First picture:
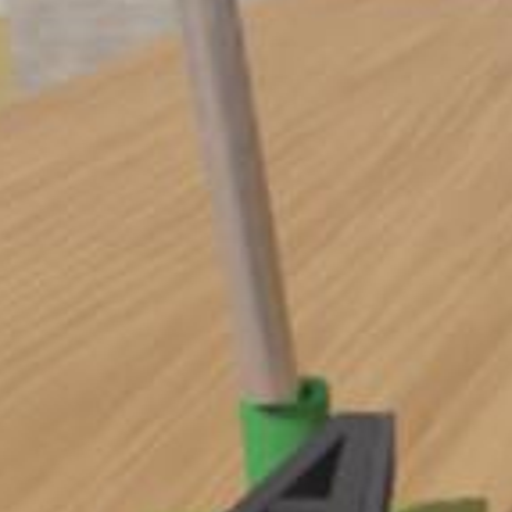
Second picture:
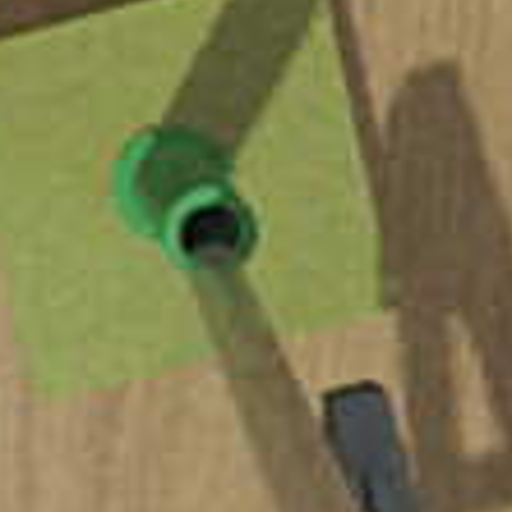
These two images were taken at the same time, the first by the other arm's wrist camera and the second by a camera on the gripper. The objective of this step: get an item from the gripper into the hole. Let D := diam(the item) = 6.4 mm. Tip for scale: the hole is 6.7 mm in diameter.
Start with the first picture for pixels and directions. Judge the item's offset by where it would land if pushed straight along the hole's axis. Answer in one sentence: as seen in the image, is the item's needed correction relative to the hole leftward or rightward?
Its needed correction is rightward.
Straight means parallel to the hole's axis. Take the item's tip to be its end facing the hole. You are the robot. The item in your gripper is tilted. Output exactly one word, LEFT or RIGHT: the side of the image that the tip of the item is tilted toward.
RIGHT
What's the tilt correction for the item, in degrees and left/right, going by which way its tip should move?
4° left
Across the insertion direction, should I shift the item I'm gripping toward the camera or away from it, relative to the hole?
I should shift it away from the camera.
